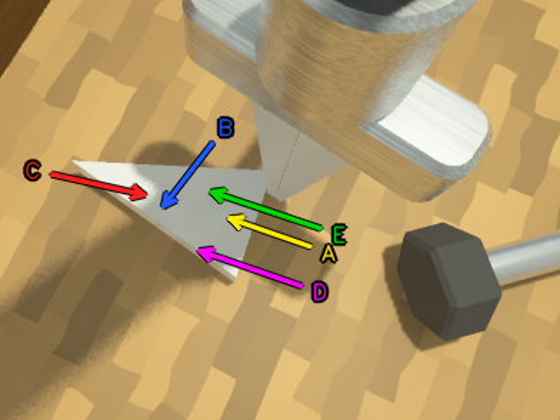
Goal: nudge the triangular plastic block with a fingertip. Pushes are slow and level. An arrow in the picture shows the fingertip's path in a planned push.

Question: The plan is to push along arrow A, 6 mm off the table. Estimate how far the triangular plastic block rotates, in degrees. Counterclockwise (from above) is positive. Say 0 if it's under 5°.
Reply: 0
